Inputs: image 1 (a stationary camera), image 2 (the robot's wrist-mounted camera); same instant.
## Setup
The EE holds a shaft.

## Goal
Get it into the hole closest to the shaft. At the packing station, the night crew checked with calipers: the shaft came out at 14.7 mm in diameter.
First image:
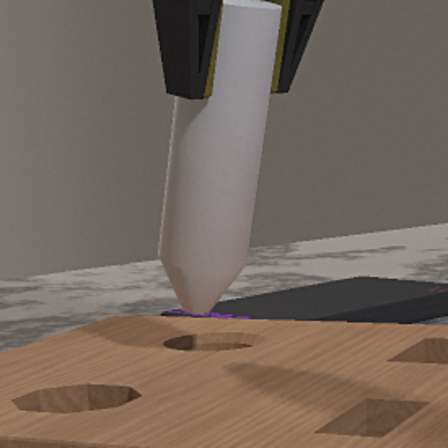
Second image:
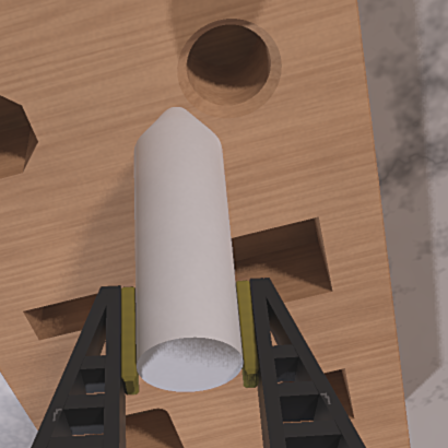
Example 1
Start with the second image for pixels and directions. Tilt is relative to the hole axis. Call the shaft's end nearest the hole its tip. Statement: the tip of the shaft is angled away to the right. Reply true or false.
true
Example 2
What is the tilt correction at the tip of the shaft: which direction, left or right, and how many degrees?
Left, 2.2°
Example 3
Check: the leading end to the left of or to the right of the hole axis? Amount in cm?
1.04 cm left
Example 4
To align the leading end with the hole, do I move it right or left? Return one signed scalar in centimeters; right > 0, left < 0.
1.04
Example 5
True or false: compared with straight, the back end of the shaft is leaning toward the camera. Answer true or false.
false
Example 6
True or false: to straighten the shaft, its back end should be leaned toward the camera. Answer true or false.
true
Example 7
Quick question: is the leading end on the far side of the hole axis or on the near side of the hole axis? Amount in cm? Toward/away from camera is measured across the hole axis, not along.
0.34 cm to the far side
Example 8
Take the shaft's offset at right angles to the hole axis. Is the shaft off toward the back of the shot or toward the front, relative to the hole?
Toward the back
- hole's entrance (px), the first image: [214, 341]
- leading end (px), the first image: [195, 309]
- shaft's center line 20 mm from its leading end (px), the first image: [210, 192]
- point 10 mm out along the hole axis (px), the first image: [211, 285]
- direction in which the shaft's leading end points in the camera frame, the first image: [-0.13, 0.90, 0.42]
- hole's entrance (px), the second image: [229, 70]
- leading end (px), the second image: [176, 117]
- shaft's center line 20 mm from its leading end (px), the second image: [181, 204]
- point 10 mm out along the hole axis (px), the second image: [235, 97]
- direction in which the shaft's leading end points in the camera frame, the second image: [-0.07, -0.83, 0.55]
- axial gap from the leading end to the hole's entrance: 0.75 cm
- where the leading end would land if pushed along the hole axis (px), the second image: [174, 97]
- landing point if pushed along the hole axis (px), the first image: [198, 353]
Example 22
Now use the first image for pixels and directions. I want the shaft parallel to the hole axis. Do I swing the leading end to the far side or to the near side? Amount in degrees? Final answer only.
9.4° to the near side
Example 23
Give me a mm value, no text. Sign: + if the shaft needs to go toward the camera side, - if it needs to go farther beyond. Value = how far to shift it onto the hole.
-10.5
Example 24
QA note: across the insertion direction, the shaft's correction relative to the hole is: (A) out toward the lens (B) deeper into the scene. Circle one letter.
B
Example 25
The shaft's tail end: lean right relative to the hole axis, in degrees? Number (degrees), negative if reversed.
9.8
